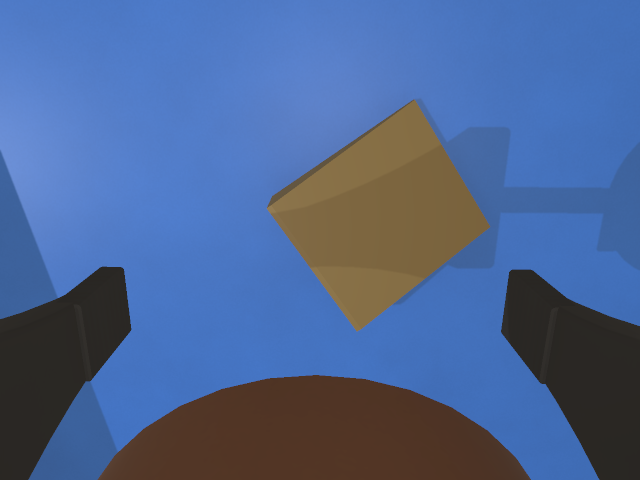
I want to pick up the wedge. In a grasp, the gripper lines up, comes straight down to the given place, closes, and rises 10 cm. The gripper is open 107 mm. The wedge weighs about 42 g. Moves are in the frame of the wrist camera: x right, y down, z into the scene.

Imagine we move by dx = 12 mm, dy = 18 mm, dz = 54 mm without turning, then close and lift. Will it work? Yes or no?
No

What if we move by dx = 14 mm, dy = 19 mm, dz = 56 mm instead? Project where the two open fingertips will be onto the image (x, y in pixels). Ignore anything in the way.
[219, 329] and [482, 331]

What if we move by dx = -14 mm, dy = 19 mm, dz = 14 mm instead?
[102, 354] and [442, 356]

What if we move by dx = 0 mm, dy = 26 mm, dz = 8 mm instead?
[139, 382] and [494, 384]

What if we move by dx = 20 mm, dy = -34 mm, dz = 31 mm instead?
[220, 191] and [525, 193]

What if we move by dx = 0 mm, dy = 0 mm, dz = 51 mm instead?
[182, 282] and [452, 284]

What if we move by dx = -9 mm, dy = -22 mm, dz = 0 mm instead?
[98, 222] and [474, 225]

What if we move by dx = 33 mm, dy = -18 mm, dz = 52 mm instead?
[265, 236] and [534, 238]
